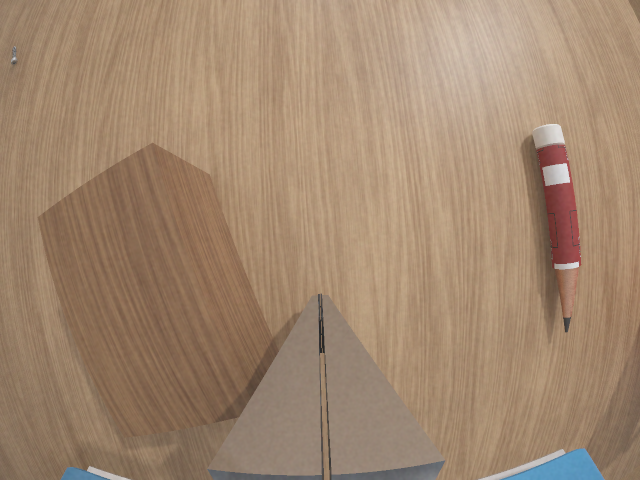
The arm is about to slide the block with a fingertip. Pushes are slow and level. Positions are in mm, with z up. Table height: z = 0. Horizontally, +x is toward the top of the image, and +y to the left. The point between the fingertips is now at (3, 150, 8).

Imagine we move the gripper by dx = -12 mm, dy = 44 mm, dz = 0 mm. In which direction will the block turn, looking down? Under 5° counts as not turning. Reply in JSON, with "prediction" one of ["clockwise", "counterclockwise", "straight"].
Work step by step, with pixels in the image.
The push goes from (320, 309) to (228, 331).
In the image, it goes mostly left.
The center of mass is at (161, 295). Projected to the push's height, it's at (181, 287).
The push's line passes below the center of mass.
Pushing left, below the center of mass, turns it clockwise.
Answer: {"prediction": "clockwise"}
